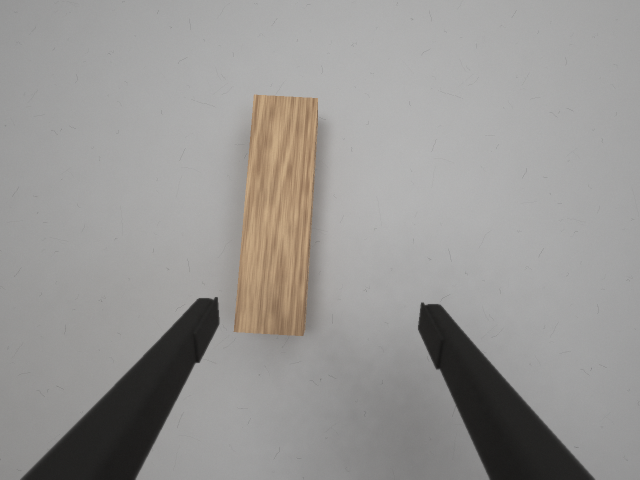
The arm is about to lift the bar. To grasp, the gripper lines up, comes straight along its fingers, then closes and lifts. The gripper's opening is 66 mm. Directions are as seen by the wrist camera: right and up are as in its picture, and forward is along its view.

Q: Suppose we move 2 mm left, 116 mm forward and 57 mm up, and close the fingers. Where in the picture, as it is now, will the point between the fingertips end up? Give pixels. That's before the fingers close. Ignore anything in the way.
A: (315, 189)

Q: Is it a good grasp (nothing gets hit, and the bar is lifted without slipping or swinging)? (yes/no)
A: no

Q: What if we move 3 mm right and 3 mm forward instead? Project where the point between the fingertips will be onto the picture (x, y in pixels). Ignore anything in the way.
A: (327, 311)
